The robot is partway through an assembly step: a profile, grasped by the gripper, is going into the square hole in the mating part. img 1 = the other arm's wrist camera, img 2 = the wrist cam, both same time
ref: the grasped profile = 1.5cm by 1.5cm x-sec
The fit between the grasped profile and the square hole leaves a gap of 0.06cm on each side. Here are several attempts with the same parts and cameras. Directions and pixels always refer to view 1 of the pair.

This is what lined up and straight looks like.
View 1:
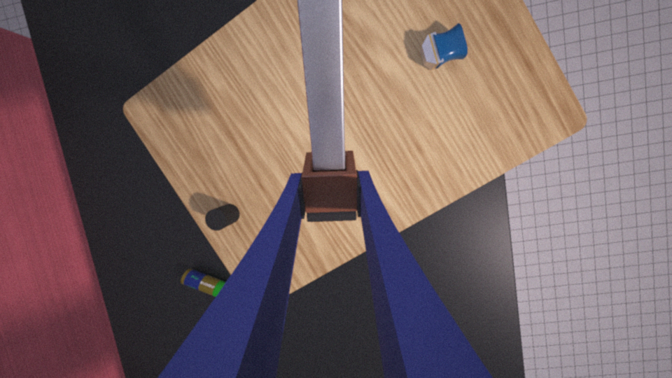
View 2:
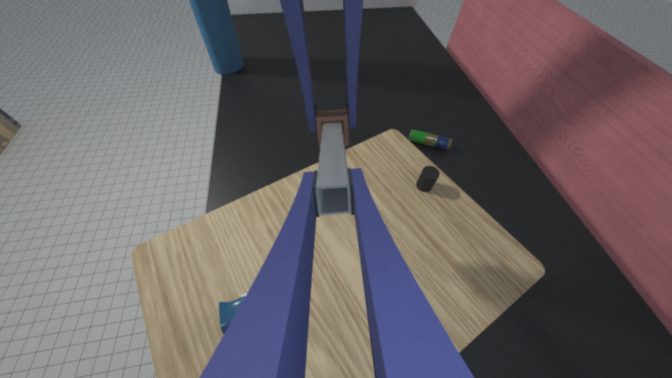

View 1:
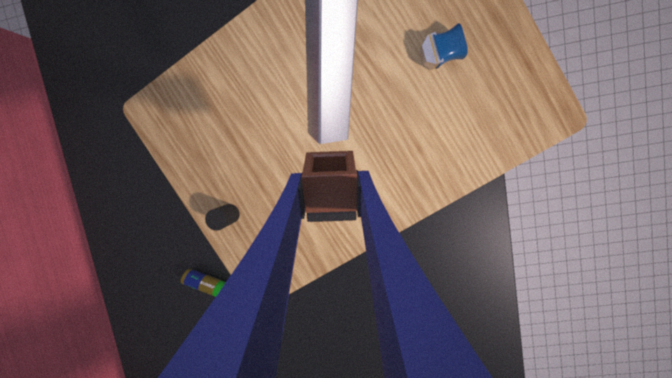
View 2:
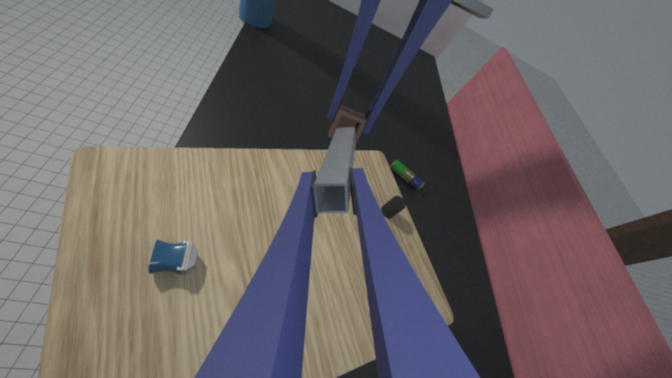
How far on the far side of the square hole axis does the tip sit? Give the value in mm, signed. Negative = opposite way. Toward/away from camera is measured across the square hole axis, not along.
+3.1
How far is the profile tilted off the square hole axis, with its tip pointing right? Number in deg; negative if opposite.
-4.3
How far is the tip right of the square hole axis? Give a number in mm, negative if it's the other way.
-0.1
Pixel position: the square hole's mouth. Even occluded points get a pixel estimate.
(329, 162)
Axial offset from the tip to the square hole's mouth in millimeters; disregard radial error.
12.5 mm

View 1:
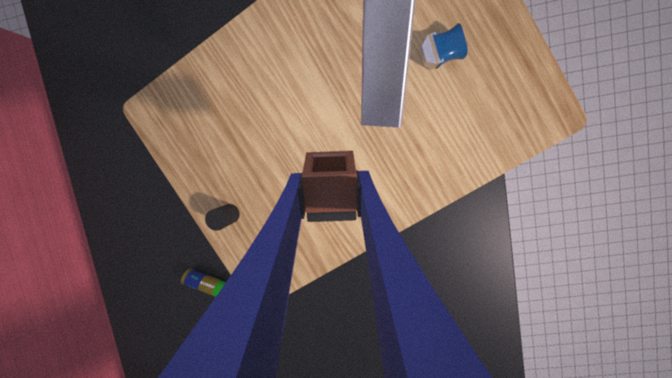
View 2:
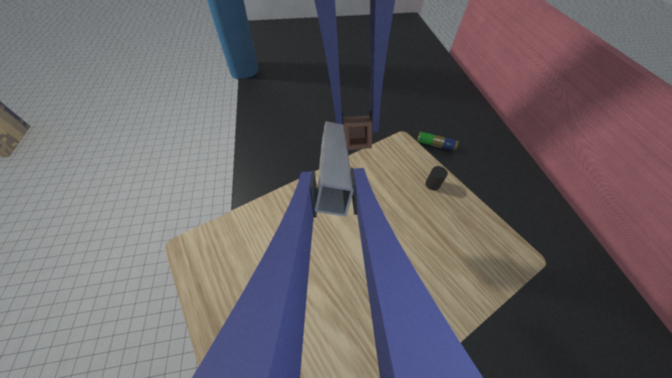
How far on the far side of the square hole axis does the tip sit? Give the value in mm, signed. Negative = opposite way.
-11.4
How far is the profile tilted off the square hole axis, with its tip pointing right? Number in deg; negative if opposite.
0.0
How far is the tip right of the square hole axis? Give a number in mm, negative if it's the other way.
+23.1
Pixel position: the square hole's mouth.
(329, 162)
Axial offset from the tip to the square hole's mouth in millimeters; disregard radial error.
24.9 mm

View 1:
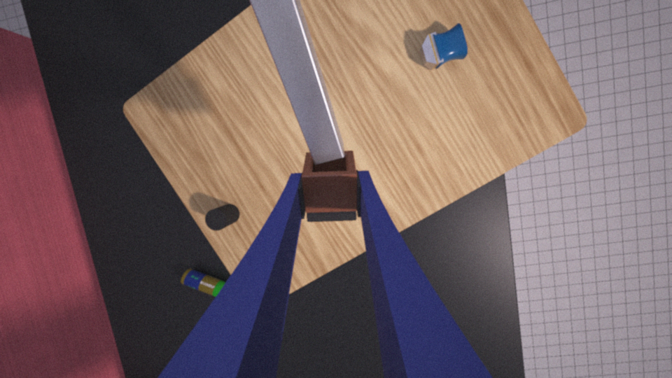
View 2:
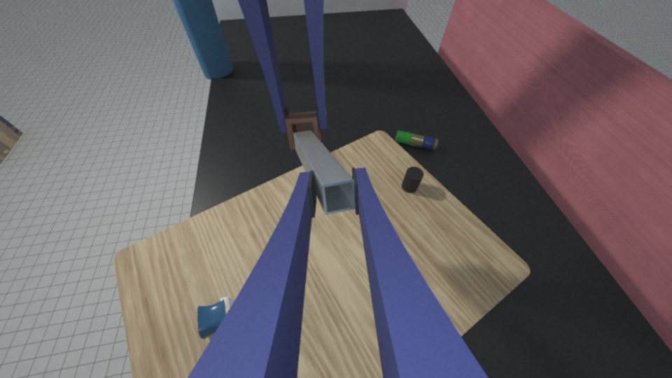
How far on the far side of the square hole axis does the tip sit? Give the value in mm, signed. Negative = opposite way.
+5.0
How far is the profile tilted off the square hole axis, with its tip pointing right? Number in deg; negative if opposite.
+14.5
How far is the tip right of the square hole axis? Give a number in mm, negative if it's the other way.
+0.3
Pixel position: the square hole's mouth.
(329, 162)
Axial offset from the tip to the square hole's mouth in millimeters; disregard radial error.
2.3 mm
